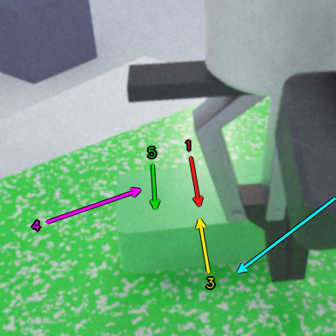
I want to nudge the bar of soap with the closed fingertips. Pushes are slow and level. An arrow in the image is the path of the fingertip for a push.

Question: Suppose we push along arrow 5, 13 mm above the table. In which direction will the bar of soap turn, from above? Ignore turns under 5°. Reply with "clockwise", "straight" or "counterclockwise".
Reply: counterclockwise
